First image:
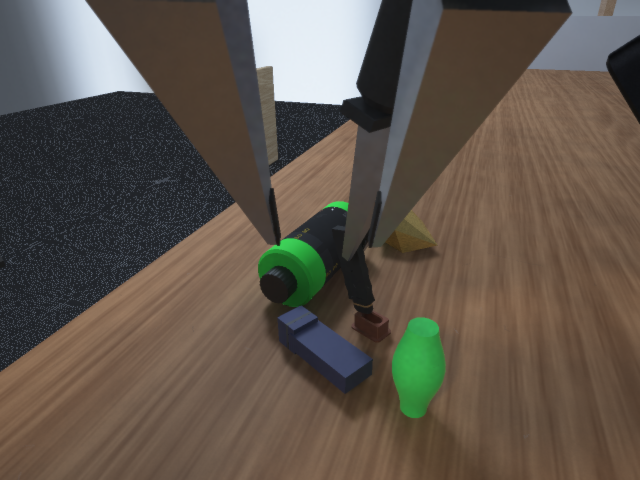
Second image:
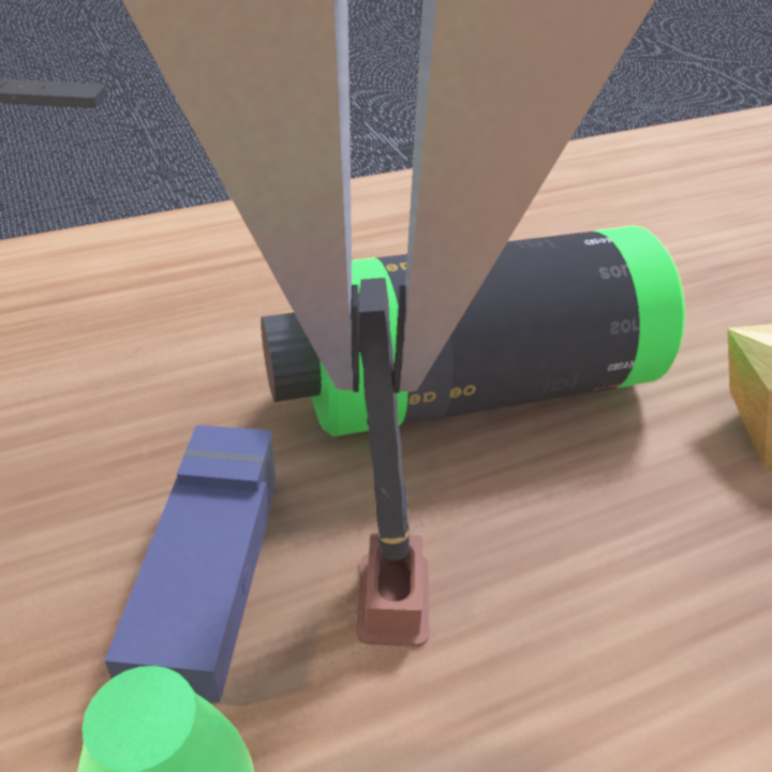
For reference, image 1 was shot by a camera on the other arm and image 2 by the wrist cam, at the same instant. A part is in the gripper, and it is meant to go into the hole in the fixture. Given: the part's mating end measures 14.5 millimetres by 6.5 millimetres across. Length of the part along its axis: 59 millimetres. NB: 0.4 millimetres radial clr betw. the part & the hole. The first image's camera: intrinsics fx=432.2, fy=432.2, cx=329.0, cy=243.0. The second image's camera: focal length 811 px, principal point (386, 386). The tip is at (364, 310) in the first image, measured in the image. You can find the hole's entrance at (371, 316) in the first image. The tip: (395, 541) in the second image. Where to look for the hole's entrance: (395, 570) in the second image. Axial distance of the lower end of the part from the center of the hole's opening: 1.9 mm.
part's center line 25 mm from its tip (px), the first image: (356, 277)
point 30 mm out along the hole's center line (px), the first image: (373, 277)
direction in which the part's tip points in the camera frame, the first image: [0.23, 0.89, 0.39]
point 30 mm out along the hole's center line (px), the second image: (400, 476)
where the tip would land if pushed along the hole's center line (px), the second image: (395, 547)
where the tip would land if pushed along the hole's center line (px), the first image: (364, 312)

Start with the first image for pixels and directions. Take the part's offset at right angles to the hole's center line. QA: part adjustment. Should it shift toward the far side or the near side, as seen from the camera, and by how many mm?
Near side, 3.8 mm

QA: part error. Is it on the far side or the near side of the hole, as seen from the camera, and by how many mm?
Far side, 3.8 mm

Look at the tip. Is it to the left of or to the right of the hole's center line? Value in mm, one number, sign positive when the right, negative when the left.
-5.0

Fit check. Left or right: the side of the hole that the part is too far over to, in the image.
Left

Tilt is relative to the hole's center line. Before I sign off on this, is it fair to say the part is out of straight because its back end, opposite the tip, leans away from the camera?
Yes

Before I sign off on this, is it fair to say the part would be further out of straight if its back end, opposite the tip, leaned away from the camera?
Yes

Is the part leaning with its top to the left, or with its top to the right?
Top to the left

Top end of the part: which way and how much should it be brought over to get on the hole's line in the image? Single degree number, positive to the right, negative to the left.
14°

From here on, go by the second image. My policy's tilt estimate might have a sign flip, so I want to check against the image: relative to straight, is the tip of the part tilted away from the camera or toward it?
The tip is tilted toward the camera.

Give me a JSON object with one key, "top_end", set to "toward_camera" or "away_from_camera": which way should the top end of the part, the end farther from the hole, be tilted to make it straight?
{"top_end": "toward_camera"}
